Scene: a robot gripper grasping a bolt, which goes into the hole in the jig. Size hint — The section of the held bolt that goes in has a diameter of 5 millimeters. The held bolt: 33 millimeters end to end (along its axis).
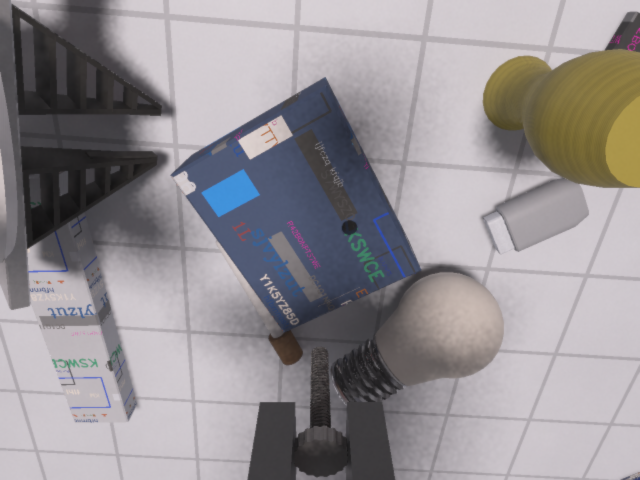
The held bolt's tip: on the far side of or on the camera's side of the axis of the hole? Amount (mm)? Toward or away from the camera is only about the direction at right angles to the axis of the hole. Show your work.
Tip at (319, 352), hole at (349, 228)
Gap along the axis ≈ 43.9 mm
Pushed straight in, it lands at (319, 274)
Its miss has a component of 43.8 px away from the camera
Scale that way ≈ 2.45 px/mm
Offset = 43.8 / 2.45 = 17.9 mm
So: far side, 17.9 mm

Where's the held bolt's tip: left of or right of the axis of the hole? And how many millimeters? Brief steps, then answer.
Tip at (319, 352), hole at (349, 228)
Gap along the axis ≈ 43.9 mm
Pushed straight in, it lands at (319, 274)
Its miss has a component of 32.8 px left
Scale that way ≈ 2.76 px/mm
Offset = 32.8 / 2.76 = 11.9 mm
So: left, 11.9 mm

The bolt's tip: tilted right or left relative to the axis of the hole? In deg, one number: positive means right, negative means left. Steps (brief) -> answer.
Tip at (319, 352)
30 mm back along its center line: (320, 445)
If it were straight, that would be at (319, 444)
The difference has a component of 1.0 px right
At about 4.58 px/mm, that's 1.0 / 4.58 = 0.2 mm
Its rear end leans asin(0.2 / 30) = 0° that way
So: 0

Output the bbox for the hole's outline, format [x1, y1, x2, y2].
[341, 221, 357, 235]

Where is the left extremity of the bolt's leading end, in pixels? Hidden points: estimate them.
(311, 353)

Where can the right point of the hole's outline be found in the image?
(357, 227)

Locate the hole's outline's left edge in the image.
(341, 228)

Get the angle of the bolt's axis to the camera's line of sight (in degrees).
41°

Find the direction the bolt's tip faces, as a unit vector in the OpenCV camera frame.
[-0.01, -0.44, 0.90]

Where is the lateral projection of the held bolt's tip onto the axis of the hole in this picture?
(360, 296)
